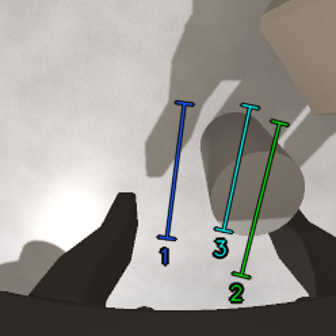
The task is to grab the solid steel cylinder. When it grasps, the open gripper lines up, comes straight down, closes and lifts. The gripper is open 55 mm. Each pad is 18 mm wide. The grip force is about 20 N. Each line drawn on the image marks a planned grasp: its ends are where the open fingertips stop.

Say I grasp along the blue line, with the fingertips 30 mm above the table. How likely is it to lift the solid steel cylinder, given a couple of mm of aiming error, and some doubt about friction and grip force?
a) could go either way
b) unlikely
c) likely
b
